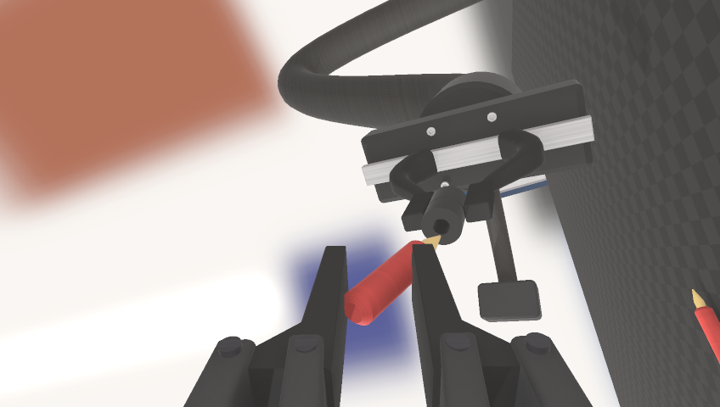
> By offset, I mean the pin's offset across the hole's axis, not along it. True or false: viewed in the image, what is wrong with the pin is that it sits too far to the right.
True

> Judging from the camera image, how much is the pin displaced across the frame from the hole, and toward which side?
0.6 mm toward the right

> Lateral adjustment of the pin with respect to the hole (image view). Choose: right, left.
Left

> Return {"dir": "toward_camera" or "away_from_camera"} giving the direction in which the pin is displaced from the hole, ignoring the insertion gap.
{"dir": "toward_camera"}

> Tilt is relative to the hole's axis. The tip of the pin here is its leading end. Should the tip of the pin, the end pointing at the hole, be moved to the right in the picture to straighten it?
No

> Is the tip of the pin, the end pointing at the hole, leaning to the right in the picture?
Yes

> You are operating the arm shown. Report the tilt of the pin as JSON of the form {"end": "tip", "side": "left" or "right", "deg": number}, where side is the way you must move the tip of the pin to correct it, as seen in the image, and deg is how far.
{"end": "tip", "side": "left", "deg": 17}

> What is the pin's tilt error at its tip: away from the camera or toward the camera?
The tip is off by 5° toward the camera.

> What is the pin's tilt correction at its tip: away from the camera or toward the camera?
The tip needs 5° away from the camera.

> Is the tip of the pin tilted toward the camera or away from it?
toward
